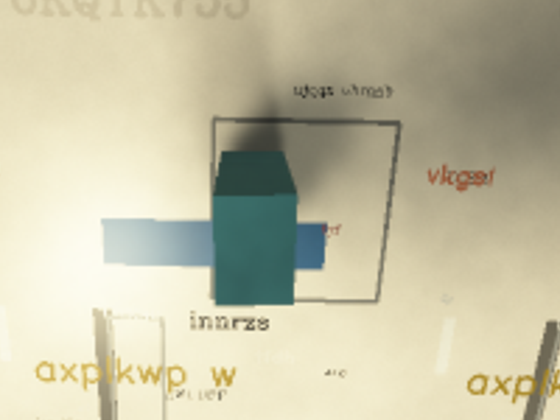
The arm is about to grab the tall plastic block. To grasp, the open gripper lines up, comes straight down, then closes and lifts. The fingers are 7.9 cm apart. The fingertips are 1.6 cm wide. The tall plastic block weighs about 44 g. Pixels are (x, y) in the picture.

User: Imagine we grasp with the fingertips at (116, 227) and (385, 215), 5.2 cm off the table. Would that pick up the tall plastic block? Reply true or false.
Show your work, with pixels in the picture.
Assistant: Way in: clear.
The fingers overlap it by 2.1 cm from their tips.
Width at the pads: 2.2 cm
Once gripped, the pads press on it head-on.
Weight: about 44 g
Center of mass: (253, 219), 0.3 cm horizontally from the middle of where it's gripped
The pads can hold that.
Answer: true
